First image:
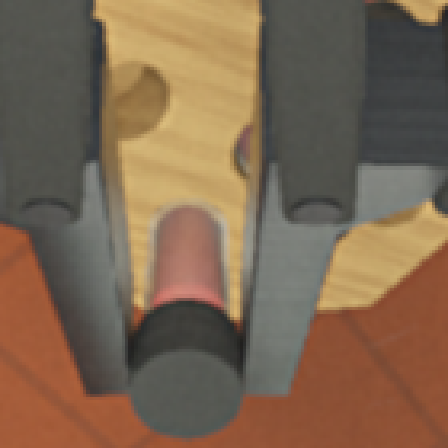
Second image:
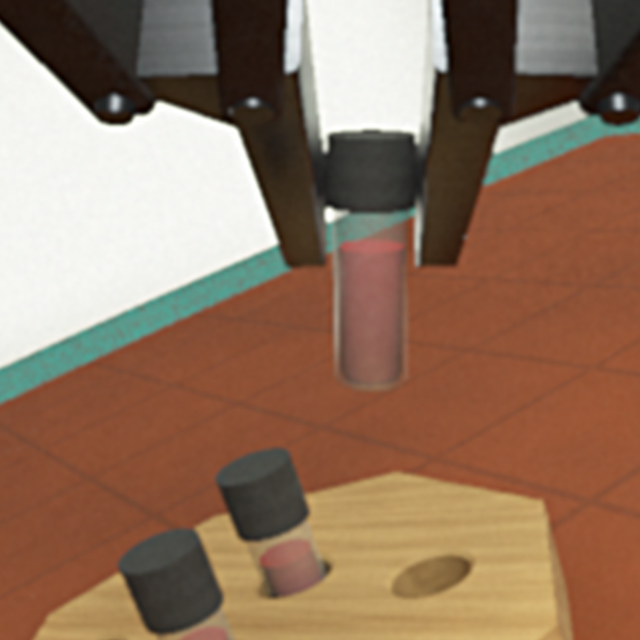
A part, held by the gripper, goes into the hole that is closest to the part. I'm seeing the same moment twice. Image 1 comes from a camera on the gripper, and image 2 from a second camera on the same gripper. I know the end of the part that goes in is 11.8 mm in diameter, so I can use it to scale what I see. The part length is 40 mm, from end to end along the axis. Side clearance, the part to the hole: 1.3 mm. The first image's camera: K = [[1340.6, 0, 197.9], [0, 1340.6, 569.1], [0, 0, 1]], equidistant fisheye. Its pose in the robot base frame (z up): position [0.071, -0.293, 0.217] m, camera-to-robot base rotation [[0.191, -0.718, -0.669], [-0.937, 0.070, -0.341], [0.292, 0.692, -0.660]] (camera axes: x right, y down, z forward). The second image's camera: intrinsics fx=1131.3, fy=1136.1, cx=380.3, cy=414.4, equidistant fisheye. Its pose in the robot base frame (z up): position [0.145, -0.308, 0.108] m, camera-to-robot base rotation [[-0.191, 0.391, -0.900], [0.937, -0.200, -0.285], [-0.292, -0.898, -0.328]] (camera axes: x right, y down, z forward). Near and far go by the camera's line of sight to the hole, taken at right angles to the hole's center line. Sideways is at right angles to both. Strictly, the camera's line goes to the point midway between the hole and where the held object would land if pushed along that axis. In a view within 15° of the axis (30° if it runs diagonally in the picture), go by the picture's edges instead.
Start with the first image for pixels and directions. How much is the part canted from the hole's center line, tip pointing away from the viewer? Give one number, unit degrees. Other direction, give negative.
8
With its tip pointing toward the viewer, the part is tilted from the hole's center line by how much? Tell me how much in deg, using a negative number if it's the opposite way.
-8
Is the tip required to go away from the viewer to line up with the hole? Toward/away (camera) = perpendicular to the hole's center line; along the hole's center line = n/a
No
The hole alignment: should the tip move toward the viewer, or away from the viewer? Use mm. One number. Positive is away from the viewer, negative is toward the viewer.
-3.9
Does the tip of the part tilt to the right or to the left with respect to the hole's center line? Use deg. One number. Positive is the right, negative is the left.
15
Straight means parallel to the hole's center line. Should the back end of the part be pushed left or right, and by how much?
Right, 15°
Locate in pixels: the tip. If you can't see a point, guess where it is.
x=188, y=228
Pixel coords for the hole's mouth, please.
x=129, y=104
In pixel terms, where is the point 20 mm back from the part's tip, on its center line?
x=187, y=304
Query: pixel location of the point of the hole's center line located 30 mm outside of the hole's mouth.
x=180, y=189
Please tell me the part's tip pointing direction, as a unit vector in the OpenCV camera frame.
[0.00, -0.72, 0.70]
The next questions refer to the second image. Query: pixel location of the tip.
x=371, y=381
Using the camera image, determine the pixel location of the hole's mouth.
x=429, y=573
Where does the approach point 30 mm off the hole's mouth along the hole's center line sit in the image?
x=378, y=414
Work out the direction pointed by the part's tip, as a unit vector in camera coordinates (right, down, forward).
[0.00, 0.94, 0.35]
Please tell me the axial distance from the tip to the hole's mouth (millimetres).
34.3 mm
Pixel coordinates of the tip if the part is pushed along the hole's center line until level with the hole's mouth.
x=429, y=560
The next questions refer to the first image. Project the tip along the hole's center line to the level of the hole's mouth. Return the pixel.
x=129, y=127
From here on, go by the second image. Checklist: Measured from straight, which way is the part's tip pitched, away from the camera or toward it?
The tip is pitched 3° away from the camera.
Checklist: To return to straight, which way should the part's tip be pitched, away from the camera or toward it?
The tip should be pitched 3° toward the camera.
